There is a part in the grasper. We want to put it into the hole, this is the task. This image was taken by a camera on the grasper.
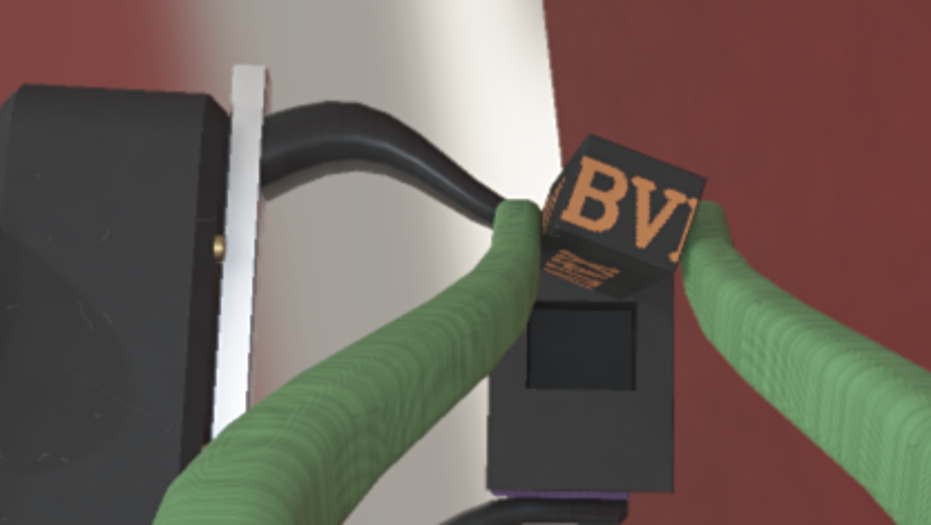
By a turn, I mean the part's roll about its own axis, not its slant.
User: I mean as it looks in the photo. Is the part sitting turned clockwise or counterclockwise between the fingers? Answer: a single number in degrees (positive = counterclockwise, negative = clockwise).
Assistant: -19

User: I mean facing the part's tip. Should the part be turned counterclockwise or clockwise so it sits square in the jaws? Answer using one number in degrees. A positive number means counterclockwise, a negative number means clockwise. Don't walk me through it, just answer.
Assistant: -19

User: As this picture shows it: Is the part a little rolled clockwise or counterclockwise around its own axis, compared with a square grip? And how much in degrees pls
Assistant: clockwise, 19°

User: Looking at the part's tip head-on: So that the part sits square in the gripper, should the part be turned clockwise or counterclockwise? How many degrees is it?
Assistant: clockwise, 19°
